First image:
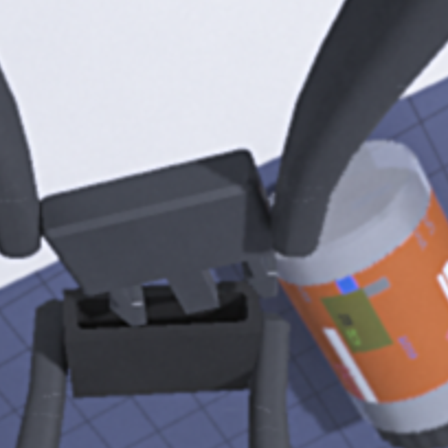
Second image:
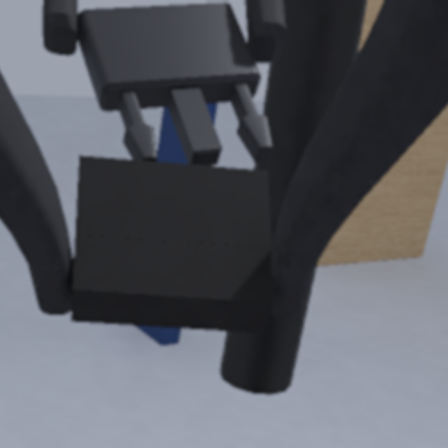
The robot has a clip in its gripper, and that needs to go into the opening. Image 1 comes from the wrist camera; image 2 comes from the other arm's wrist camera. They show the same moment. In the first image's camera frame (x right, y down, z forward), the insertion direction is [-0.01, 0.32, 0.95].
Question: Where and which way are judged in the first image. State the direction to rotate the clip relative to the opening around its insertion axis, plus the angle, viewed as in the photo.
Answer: clockwise, 3°
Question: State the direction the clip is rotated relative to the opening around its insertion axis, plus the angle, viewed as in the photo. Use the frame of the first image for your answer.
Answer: counterclockwise, 3°
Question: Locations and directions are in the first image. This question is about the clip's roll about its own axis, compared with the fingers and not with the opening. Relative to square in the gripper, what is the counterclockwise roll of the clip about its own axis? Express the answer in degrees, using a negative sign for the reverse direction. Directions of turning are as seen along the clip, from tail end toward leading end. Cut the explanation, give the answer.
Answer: +6
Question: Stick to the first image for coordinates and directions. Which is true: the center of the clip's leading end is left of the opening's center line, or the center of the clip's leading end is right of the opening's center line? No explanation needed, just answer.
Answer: right
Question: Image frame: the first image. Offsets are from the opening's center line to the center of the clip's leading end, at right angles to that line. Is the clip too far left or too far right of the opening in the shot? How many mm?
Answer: Right, 6.8 mm
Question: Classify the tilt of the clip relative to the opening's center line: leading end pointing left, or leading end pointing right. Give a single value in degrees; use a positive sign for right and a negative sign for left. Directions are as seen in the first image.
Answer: +16
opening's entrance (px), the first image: (162, 310)
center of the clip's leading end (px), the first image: (201, 300)
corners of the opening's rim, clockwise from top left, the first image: (75, 299), (246, 291), (248, 321), (76, 329)
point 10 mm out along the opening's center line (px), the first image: (163, 286)
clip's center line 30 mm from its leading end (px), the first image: (157, 217)
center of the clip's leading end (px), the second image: (206, 159)
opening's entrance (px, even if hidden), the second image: (171, 181)
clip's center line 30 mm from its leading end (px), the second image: (164, 46)
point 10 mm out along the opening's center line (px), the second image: (170, 139)
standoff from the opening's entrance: 5.2 mm
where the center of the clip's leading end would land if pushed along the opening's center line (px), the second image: (207, 181)
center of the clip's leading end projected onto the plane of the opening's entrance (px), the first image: (200, 312)
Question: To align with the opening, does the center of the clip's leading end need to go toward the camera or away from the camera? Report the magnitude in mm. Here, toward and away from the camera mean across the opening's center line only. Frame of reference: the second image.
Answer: toward, 0.3 mm
